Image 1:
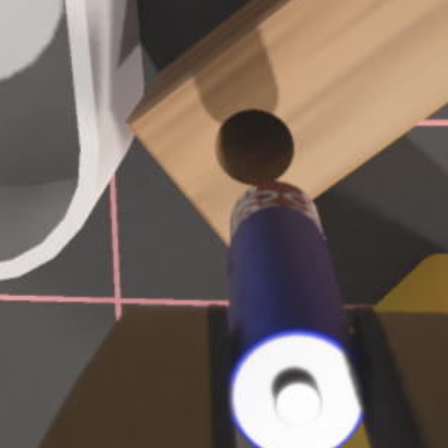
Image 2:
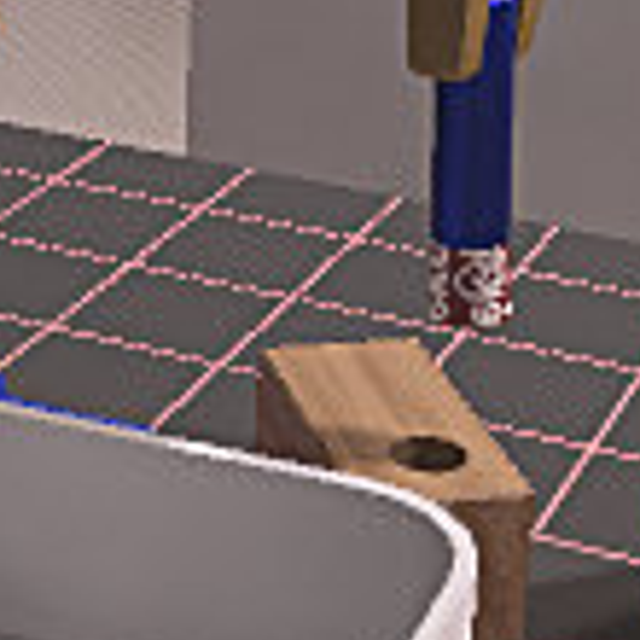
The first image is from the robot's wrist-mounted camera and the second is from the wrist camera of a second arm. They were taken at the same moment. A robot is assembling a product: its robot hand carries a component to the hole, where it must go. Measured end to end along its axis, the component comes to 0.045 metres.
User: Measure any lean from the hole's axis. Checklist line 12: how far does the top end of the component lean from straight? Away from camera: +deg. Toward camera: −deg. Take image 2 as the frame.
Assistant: 6°

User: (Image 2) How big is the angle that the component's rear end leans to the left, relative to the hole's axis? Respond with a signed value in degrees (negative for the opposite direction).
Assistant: 3

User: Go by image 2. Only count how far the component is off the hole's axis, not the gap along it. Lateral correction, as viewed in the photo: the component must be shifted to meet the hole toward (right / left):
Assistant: Left

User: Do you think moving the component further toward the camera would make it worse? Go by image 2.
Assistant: No

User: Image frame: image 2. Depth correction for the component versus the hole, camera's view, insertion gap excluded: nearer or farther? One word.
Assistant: nearer
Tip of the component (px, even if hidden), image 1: [274, 222]
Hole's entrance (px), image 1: [254, 147]
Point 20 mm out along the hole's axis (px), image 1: [244, 198]
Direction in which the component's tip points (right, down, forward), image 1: [0.03, -0.12, 0.99]
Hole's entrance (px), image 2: [427, 454]
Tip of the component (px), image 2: [468, 317]
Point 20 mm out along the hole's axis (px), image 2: [438, 319]
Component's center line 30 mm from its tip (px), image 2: [473, 97]
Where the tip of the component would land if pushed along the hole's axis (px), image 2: [458, 449]
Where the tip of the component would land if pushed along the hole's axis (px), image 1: [279, 169]

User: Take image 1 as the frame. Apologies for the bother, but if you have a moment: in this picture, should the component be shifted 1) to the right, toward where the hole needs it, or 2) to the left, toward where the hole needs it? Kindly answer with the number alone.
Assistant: 2

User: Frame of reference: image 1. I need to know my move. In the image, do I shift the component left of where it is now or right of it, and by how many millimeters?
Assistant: Left of it, 3.9 mm
